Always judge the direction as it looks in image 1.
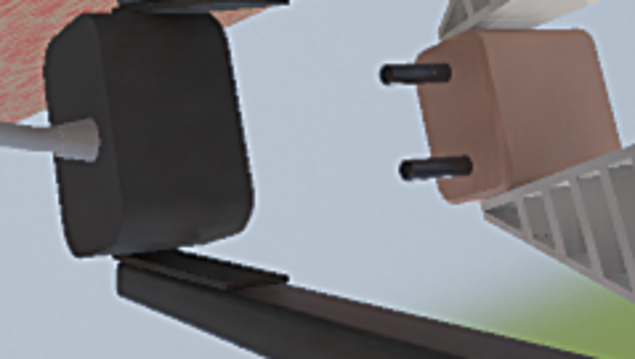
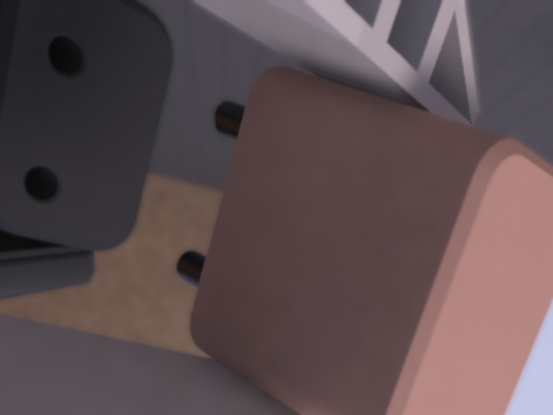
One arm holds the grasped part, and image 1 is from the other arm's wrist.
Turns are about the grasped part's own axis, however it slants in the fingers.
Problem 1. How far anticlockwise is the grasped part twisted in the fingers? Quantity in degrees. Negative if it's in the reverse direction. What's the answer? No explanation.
-2
